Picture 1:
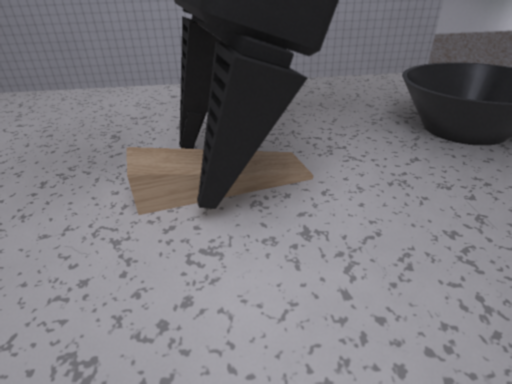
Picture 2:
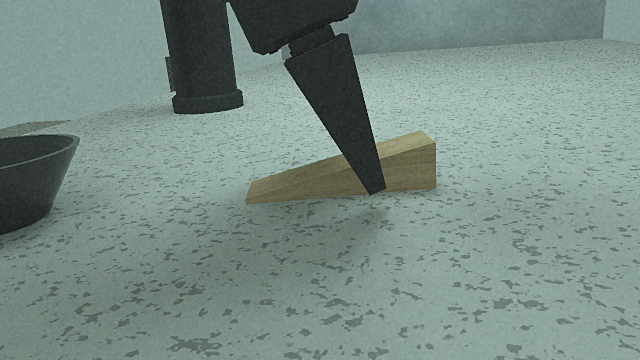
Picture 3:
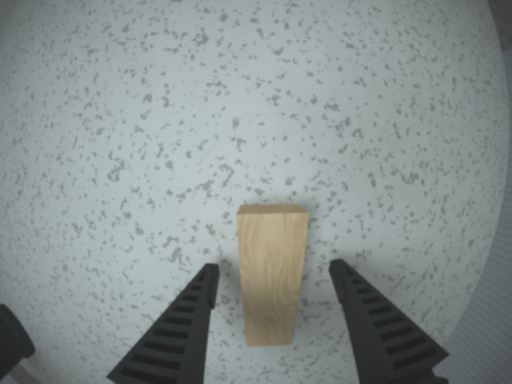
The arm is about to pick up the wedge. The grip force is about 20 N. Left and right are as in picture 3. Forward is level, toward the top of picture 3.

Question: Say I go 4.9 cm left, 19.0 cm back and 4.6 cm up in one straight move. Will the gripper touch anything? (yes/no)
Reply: no
